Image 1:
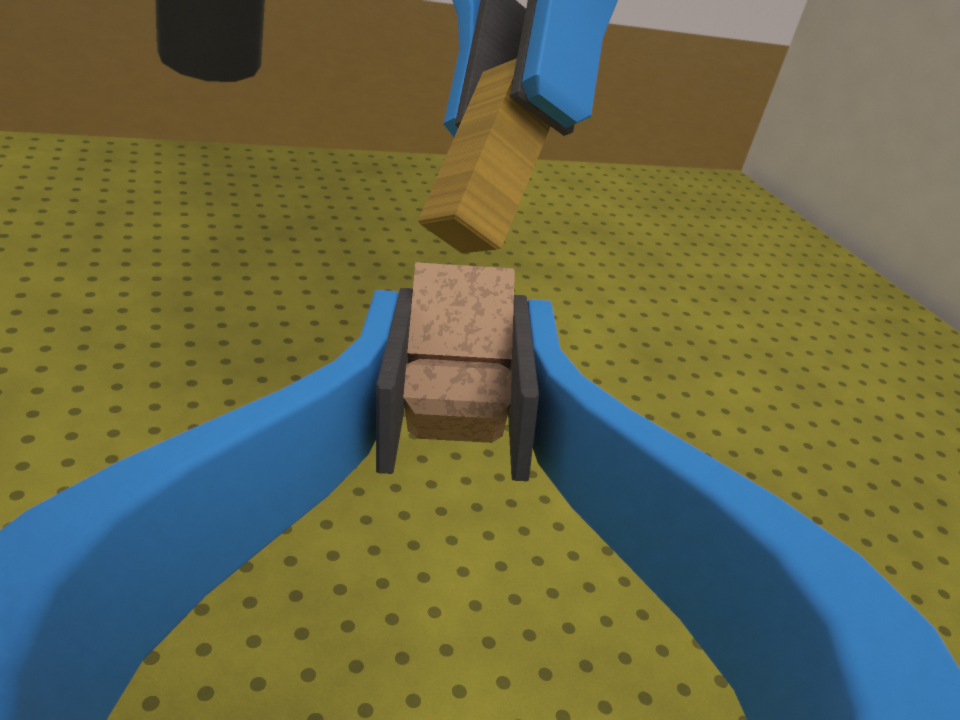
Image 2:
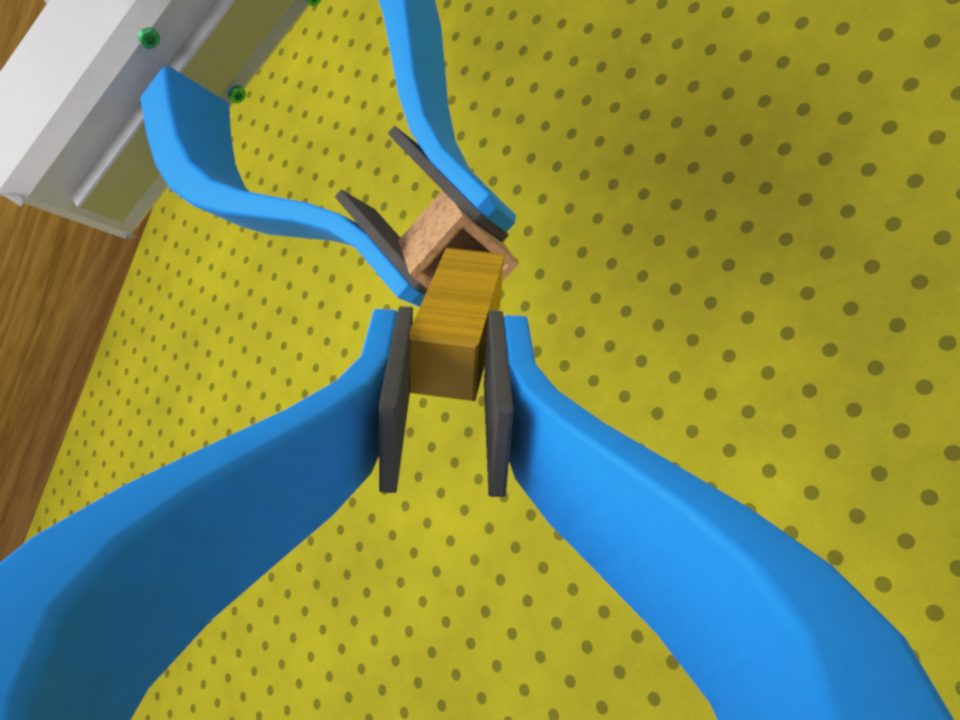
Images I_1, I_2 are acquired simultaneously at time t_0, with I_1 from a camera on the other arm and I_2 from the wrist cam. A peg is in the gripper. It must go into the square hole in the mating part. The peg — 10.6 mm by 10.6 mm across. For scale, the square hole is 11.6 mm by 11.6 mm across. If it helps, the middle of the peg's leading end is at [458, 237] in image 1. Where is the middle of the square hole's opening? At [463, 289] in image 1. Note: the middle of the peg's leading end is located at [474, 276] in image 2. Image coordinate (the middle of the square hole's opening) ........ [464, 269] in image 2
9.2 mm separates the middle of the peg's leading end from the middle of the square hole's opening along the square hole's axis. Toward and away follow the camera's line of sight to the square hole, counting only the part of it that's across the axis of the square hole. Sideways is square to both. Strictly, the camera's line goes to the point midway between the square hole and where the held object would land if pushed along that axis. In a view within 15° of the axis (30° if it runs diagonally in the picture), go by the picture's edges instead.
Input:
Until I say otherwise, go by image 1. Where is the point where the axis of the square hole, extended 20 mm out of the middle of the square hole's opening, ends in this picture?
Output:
[469, 187]
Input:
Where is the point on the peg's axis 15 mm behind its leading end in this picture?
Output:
[490, 161]
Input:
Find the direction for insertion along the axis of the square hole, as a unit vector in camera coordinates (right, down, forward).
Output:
[-0.04, 0.92, -0.40]
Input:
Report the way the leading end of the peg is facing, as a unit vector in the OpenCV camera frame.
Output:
[-0.36, 0.90, -0.23]
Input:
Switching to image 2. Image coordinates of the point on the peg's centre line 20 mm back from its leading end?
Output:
[455, 331]
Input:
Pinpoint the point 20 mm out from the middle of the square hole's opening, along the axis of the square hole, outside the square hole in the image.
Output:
[484, 307]
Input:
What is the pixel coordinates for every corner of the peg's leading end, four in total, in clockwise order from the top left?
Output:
[449, 249], [501, 255], [498, 302], [447, 296]
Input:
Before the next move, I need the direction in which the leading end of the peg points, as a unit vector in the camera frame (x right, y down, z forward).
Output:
[0.15, -0.54, 0.83]
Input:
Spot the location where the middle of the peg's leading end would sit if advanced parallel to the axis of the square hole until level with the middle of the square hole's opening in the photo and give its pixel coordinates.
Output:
[465, 260]
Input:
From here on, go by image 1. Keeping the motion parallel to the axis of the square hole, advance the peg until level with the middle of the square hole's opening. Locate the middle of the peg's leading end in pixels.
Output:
[455, 285]
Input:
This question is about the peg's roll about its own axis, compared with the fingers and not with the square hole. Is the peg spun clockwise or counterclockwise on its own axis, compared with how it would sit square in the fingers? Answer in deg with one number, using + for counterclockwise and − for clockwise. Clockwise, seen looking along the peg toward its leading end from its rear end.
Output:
1
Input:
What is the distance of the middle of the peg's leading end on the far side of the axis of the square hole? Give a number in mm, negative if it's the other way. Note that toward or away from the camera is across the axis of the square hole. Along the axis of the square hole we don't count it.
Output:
-1
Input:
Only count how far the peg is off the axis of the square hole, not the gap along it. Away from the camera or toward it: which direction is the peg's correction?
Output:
Away from the camera.
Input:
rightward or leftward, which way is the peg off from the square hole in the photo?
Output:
leftward
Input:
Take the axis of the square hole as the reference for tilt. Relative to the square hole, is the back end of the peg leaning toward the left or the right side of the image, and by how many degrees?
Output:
Toward the right side, 18 degrees
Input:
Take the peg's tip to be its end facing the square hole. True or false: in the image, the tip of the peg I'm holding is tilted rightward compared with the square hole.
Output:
False
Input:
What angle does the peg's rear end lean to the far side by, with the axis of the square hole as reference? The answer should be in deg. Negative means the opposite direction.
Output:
-10
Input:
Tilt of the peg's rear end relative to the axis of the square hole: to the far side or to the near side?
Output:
Near side
